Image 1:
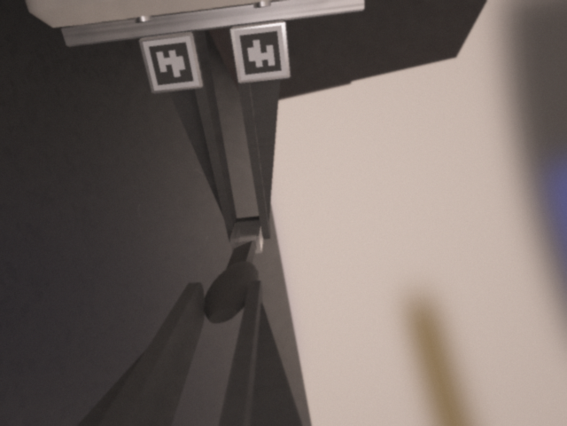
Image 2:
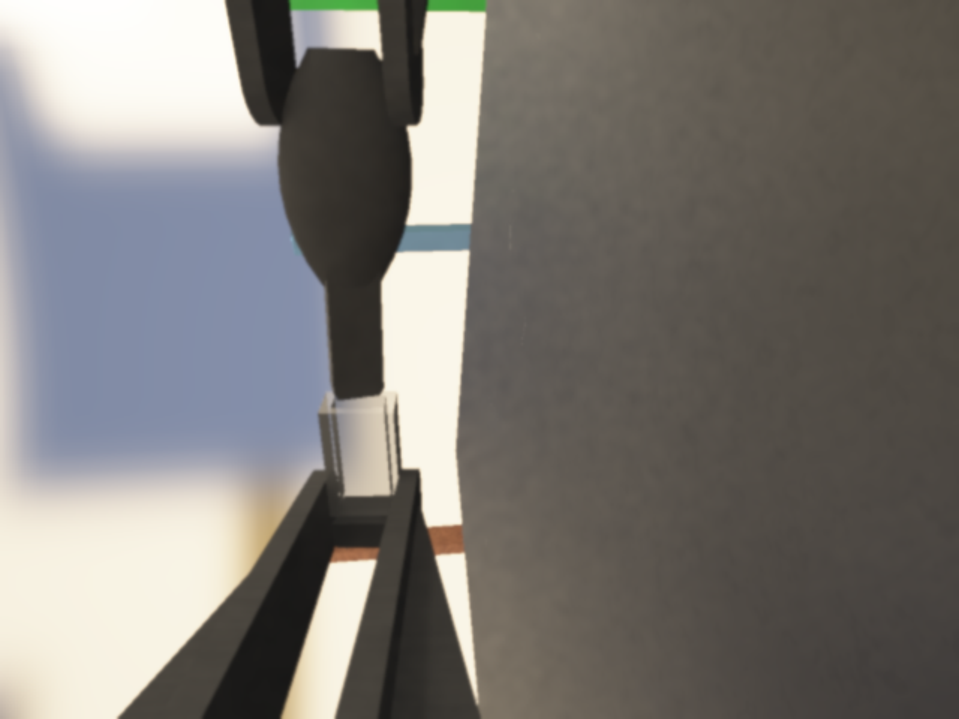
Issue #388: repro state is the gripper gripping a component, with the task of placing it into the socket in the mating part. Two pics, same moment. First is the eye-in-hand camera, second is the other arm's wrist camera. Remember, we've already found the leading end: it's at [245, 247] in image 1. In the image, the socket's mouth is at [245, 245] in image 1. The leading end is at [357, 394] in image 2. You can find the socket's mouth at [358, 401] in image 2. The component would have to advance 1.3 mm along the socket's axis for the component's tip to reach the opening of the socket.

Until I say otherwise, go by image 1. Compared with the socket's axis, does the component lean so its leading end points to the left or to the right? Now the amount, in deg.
right, 2 deg
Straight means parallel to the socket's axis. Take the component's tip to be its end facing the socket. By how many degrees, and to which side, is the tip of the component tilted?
2° to the right
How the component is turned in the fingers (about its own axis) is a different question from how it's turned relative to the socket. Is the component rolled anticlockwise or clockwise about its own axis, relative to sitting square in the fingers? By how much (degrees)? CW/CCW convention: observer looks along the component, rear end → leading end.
anticlockwise, 22 deg
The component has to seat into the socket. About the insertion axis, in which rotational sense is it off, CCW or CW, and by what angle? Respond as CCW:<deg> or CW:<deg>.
CCW:18
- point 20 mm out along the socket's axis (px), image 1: [240, 269]
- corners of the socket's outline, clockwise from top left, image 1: [234, 242], [255, 240], [256, 249], [236, 251]
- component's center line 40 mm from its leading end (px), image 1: [227, 302]
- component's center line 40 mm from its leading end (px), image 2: [344, 111]
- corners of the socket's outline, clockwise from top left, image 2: [334, 396], [386, 395], [383, 407], [330, 408]
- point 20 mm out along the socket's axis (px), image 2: [346, 274]
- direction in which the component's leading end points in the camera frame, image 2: [-0.03, 0.91, 0.42]
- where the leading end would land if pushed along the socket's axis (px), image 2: [358, 402]
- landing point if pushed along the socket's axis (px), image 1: [245, 245]
